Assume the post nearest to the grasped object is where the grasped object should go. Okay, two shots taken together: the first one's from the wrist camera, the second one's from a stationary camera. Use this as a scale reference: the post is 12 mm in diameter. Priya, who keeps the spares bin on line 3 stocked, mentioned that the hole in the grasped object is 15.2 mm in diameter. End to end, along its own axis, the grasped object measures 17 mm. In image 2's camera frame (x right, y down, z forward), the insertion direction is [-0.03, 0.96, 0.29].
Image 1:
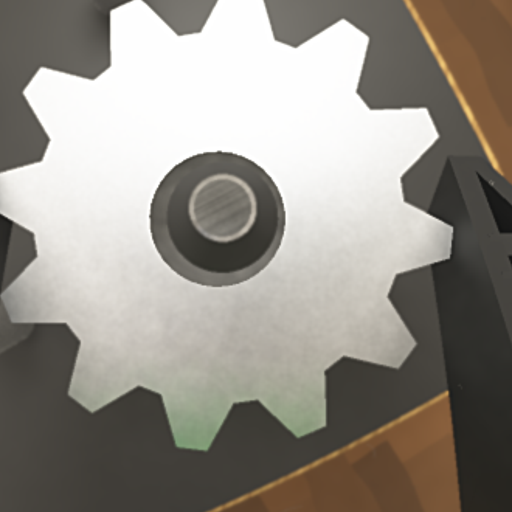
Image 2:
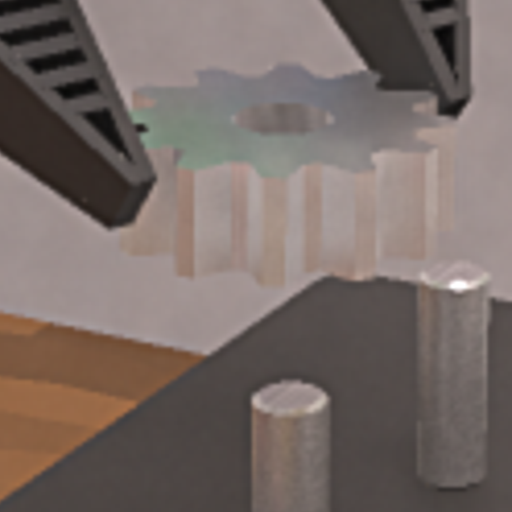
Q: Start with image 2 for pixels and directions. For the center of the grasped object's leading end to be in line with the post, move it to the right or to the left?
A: right
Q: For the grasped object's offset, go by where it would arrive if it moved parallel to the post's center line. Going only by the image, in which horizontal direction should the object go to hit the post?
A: Rightward
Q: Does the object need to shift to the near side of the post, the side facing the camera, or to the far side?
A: near
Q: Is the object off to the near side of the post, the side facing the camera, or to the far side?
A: far
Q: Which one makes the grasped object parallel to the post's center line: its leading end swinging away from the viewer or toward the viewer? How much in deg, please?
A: away, 0.1°
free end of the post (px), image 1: [222, 207]
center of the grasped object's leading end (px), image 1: [222, 217]
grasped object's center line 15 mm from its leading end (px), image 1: [217, 218]
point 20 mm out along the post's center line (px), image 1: [219, 207]
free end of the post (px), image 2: [290, 395]
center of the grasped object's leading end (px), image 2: [281, 223]
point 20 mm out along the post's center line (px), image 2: [290, 277]
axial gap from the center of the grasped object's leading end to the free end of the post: 28.9 mm
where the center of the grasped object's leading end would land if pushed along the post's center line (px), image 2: [281, 393]
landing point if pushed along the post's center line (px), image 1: [226, 215]
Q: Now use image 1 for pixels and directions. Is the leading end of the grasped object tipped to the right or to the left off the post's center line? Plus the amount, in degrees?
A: right, 0.4°
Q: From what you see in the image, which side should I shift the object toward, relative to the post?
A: The left
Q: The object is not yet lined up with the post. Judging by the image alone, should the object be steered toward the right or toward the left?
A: Toward the left
